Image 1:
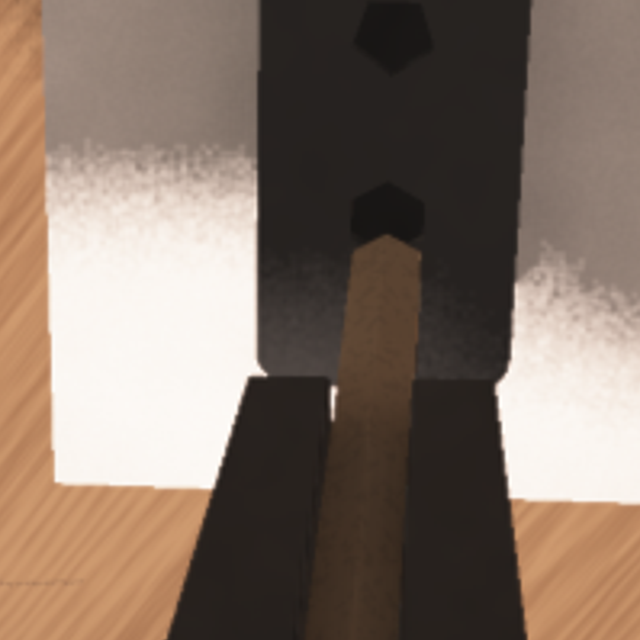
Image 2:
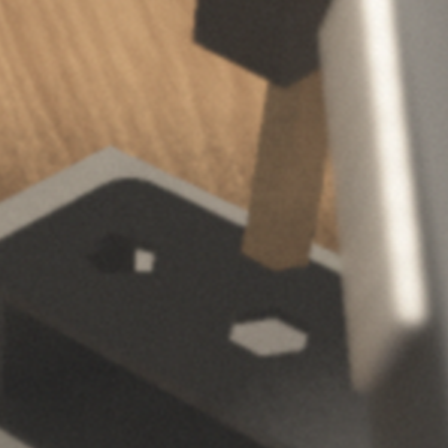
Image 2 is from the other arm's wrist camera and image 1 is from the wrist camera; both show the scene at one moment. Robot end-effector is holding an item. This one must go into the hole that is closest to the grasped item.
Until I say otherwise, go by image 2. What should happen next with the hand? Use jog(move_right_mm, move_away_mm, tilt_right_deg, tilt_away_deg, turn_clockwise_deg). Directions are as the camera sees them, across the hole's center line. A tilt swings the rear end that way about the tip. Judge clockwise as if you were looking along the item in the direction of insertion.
jog(-0.3, -0.3, -4, 3, 2)
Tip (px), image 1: (387, 266)
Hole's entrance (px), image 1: (387, 220)
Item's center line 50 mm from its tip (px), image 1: (357, 596)
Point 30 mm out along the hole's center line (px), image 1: (375, 352)
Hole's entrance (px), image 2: (268, 331)
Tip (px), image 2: (277, 249)
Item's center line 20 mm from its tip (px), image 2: (299, 107)
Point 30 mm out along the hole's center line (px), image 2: (284, 113)
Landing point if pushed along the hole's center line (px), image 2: (271, 330)
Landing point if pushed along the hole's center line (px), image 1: (390, 221)
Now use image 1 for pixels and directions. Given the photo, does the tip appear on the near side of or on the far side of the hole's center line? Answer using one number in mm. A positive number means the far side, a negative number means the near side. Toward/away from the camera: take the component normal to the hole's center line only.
0.1
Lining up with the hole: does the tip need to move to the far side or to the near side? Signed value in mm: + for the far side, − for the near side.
-0.1
